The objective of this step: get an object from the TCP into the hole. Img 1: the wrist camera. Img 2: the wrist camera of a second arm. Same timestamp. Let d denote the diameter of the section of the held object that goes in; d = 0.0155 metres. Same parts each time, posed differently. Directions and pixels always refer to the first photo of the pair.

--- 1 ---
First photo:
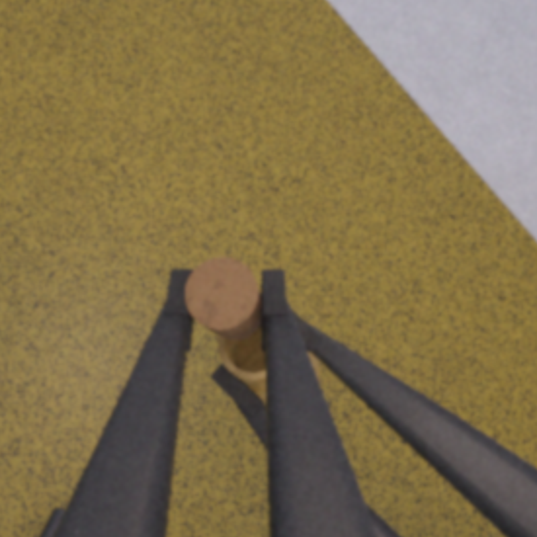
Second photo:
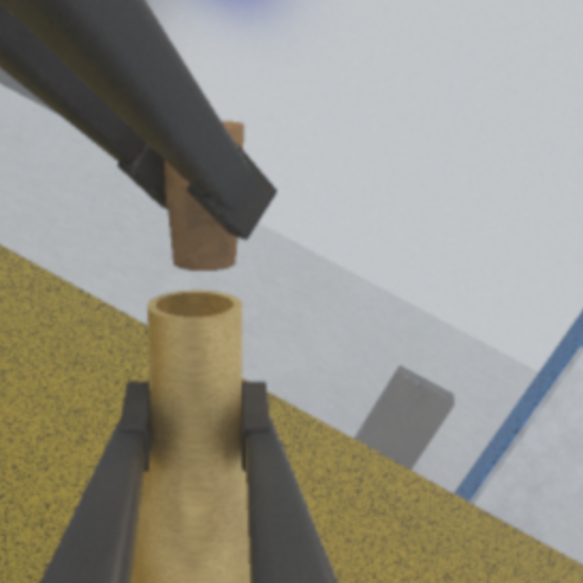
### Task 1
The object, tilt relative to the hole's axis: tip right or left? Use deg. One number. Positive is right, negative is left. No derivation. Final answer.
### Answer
0
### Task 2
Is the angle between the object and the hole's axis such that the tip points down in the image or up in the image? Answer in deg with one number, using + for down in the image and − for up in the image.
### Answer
0
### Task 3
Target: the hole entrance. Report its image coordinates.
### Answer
(253, 341)
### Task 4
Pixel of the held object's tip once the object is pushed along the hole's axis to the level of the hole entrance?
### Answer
(239, 318)
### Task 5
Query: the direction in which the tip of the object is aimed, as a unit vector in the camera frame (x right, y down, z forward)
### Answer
[0.10, 0.30, 0.95]

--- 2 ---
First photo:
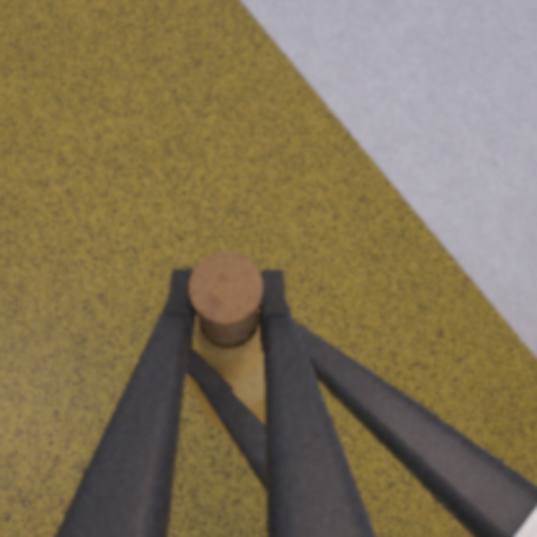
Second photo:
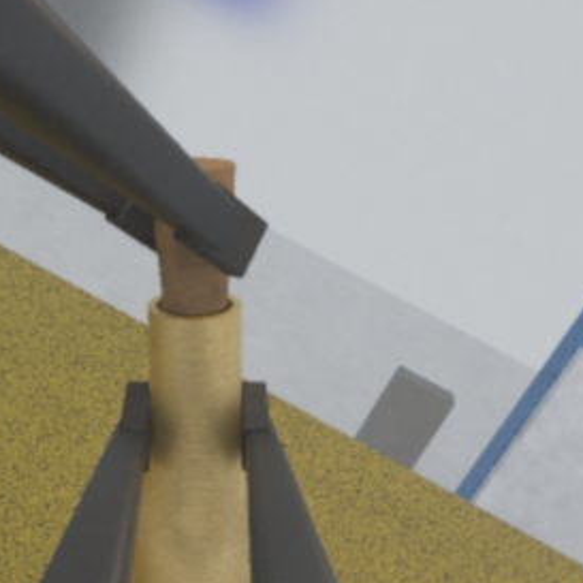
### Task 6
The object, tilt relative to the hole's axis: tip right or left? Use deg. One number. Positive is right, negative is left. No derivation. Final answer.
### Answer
0
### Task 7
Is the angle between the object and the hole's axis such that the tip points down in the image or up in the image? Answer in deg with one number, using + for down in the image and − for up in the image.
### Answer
0
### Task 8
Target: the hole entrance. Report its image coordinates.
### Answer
(229, 318)
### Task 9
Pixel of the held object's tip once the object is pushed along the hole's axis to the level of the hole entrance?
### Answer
(229, 318)
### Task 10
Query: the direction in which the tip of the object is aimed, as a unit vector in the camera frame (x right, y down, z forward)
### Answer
[0.00, 0.37, 0.93]

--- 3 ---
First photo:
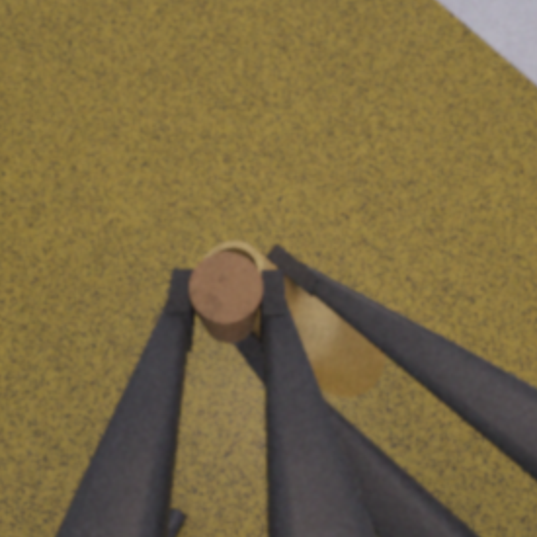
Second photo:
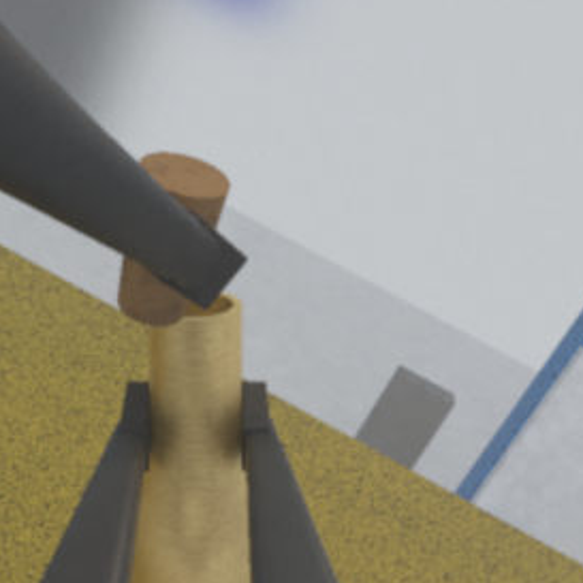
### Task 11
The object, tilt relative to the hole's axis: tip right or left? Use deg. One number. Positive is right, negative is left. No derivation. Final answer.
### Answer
-21
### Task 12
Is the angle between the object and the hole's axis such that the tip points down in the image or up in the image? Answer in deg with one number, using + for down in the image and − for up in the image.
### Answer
1
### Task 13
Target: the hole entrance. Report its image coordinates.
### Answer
(230, 275)
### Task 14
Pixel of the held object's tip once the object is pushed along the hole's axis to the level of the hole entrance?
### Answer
(233, 320)
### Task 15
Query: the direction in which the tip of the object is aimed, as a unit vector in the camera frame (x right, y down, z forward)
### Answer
[0.00, 0.37, 0.93]
